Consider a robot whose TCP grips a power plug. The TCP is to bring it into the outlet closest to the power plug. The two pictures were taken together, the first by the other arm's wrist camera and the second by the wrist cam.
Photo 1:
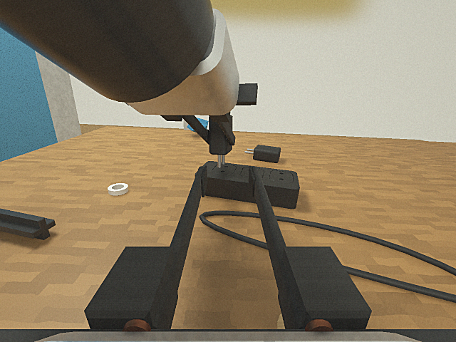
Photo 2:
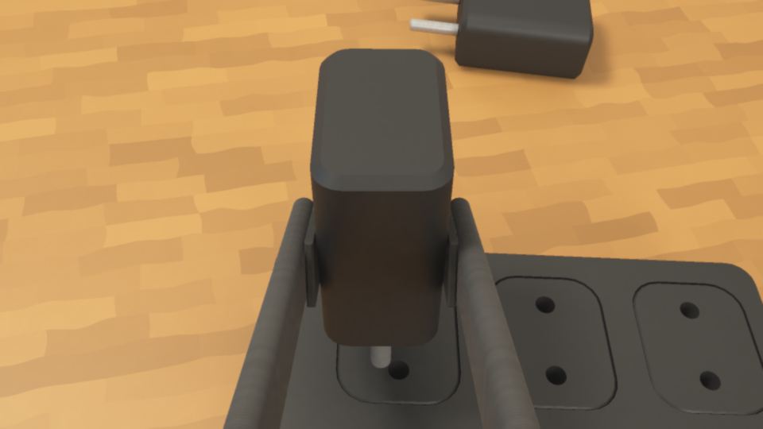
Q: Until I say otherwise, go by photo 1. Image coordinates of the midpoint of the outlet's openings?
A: (224, 168)

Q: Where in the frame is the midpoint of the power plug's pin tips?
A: (221, 165)

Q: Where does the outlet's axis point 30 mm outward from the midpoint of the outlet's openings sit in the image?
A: (225, 146)

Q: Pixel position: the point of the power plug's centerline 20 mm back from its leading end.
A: (221, 150)

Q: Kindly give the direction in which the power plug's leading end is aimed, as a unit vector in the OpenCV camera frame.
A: [-0.01, 0.96, 0.27]

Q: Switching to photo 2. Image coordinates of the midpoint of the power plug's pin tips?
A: (380, 325)

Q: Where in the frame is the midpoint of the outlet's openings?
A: (398, 333)

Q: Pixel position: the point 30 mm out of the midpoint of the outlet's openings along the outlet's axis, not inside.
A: (410, 260)

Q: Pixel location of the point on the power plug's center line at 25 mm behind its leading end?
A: (381, 255)

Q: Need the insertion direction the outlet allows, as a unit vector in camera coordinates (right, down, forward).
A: [-0.07, 0.62, 0.78]

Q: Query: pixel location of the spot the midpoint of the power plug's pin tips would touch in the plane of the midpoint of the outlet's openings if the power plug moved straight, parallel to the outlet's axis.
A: (379, 334)

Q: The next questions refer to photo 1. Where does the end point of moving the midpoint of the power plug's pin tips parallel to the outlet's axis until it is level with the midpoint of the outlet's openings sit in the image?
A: (221, 168)

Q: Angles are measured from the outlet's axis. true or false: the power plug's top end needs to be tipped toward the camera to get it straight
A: true

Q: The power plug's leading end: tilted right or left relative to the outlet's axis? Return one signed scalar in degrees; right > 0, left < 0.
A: 2

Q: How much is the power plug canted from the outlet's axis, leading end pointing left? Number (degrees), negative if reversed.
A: -2

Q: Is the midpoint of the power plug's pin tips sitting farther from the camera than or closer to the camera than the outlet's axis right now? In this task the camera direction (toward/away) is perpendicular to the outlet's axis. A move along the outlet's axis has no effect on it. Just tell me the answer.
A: farther

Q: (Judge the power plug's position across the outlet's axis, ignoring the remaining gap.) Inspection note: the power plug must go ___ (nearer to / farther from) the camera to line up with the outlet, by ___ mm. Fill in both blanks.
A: Nearer to, 0.7 mm
